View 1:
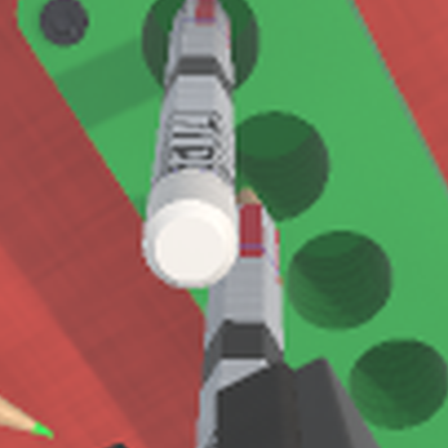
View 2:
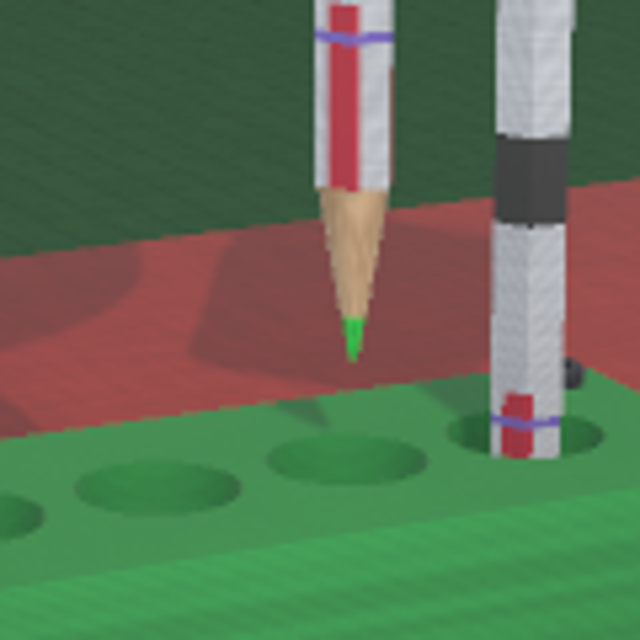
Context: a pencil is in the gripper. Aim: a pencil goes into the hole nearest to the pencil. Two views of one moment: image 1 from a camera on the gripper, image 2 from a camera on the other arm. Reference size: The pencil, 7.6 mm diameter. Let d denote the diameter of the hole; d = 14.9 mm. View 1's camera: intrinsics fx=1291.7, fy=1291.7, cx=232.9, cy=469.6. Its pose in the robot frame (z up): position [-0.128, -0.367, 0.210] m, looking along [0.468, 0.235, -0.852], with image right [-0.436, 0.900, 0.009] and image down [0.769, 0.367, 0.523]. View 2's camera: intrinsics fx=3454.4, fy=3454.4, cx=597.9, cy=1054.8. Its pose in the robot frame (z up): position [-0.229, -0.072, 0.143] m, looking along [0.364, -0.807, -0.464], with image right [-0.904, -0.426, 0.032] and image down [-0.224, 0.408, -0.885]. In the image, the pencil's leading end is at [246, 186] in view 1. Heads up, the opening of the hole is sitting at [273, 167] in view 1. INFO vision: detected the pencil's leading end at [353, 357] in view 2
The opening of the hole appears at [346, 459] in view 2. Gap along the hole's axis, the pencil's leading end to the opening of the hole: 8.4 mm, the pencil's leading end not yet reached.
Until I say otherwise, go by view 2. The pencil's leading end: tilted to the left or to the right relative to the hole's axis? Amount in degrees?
0 degrees
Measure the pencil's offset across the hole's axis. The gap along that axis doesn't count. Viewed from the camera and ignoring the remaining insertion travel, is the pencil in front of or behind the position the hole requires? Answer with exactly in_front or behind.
behind
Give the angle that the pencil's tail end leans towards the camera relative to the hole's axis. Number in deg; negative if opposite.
-1
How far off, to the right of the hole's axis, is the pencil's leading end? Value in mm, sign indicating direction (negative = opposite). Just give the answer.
+1
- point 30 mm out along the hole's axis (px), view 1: [282, 254]
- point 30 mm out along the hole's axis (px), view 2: [346, 126]
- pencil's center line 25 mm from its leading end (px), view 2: [353, 76]
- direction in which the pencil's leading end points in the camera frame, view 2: [-0.03, 0.90, 0.44]
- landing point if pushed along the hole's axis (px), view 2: [353, 447]
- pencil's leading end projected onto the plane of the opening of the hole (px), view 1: [245, 164]
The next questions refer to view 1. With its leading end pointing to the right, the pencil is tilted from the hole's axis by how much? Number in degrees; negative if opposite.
+1
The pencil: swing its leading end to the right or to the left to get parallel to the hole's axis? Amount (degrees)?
left, 1 degree
